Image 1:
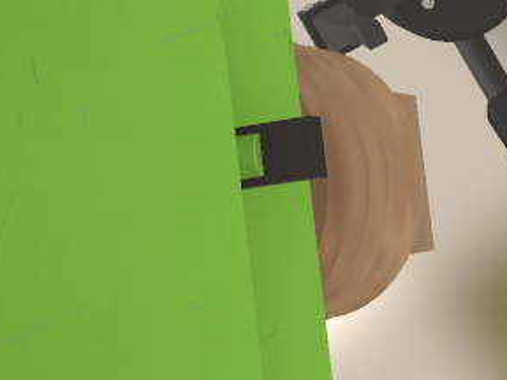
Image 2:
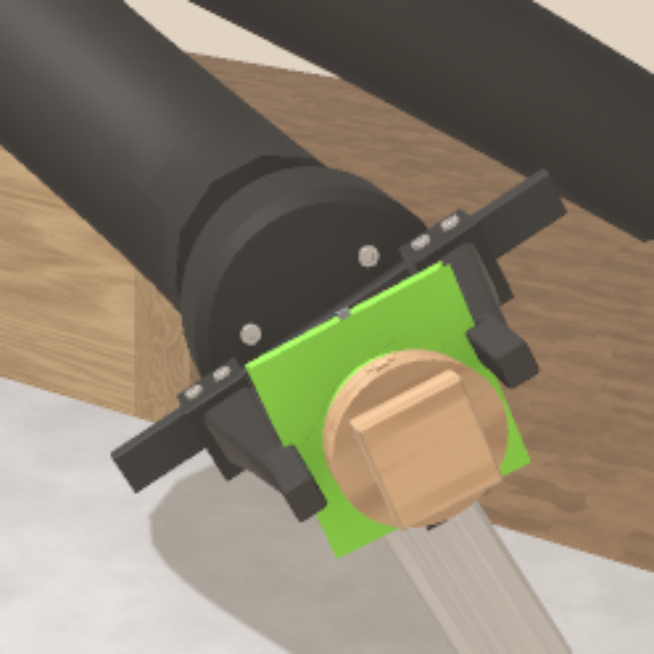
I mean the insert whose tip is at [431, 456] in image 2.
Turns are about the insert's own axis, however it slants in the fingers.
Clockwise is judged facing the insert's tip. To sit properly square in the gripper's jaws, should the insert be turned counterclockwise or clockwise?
counterclockwise
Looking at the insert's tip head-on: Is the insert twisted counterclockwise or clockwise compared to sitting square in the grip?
clockwise
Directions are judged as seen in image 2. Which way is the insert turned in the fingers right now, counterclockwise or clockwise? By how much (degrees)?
5.5° clockwise
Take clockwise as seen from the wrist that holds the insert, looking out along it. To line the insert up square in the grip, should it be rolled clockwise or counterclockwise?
clockwise
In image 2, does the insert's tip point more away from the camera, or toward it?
toward
